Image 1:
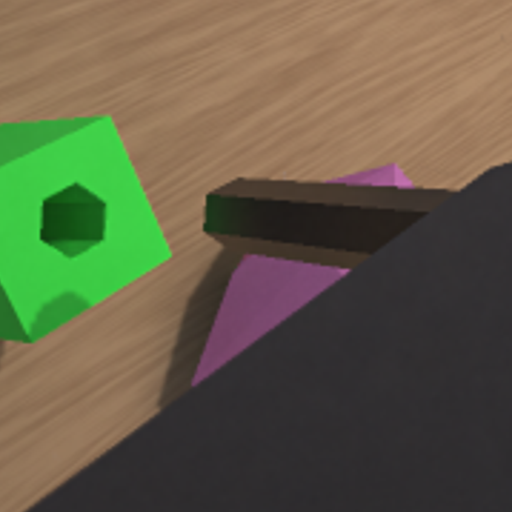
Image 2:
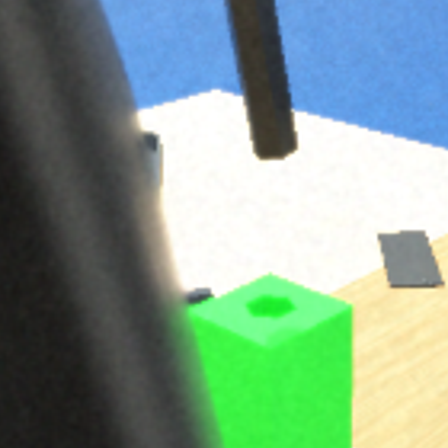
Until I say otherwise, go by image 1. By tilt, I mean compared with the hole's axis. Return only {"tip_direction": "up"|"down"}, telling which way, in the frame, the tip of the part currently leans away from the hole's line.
{"tip_direction": "up"}
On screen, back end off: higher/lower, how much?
Lower, 3°
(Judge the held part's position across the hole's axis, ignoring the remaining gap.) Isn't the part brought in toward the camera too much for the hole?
No
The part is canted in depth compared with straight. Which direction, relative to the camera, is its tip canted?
Away from the camera
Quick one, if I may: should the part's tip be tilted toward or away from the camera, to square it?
Toward
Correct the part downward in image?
Yes
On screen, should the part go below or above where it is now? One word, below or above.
below
